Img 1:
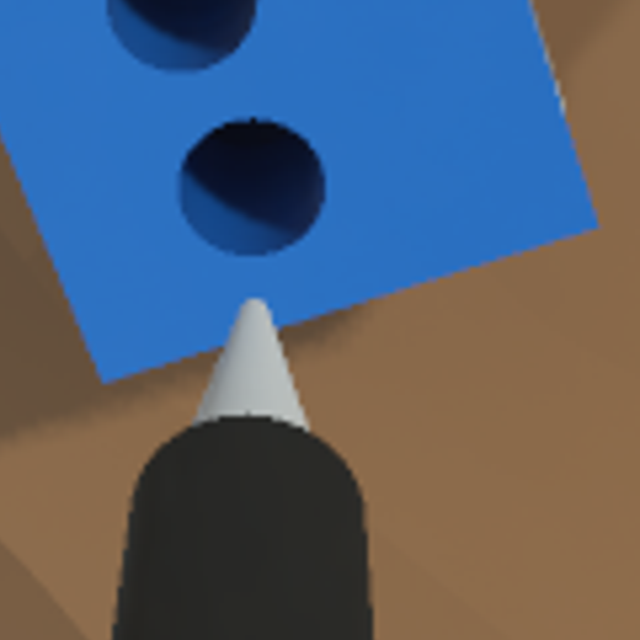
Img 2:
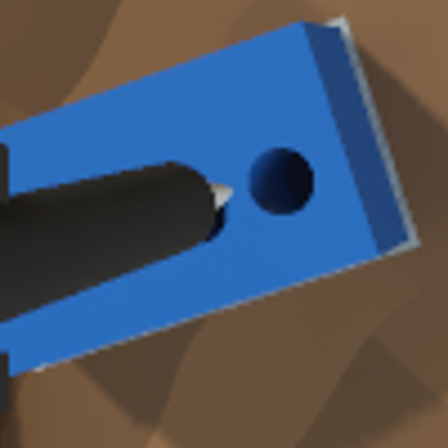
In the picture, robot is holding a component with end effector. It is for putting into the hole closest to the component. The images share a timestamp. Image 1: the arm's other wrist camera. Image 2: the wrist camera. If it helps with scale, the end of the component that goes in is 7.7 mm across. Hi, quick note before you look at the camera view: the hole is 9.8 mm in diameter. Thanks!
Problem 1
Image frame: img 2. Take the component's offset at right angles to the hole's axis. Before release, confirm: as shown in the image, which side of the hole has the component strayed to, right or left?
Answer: Left
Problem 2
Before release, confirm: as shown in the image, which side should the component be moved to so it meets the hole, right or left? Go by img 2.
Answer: Right
